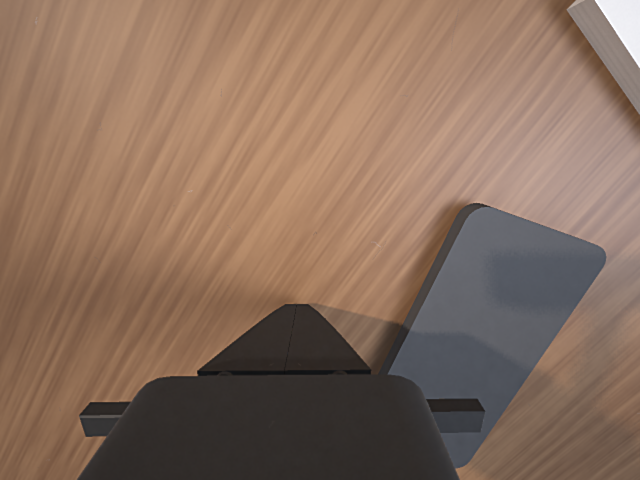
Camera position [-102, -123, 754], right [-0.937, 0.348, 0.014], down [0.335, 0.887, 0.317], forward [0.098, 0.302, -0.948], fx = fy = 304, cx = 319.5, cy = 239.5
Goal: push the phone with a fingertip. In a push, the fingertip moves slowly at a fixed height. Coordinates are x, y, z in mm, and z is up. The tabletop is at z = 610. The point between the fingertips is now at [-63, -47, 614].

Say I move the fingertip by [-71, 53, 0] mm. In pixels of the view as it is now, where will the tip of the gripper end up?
[451, 348]

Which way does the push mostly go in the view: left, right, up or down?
right

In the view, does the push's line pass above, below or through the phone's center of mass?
Through it

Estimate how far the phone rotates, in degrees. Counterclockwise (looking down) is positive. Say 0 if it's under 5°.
0

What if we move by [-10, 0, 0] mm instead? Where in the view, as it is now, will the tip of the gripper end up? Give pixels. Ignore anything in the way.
[315, 304]
